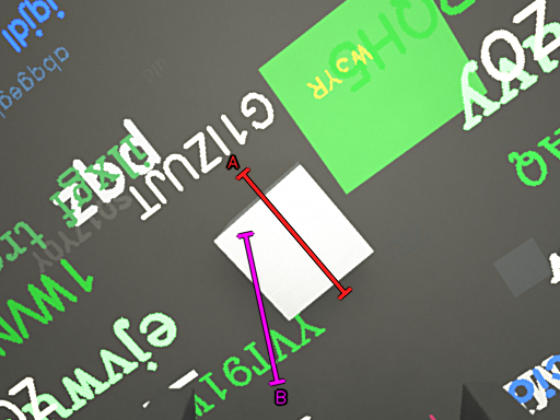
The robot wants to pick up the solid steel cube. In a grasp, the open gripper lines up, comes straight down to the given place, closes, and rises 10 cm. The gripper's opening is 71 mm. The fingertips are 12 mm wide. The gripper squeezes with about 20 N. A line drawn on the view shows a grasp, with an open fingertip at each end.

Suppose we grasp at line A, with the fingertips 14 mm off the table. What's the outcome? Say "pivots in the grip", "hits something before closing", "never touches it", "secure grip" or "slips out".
secure grip
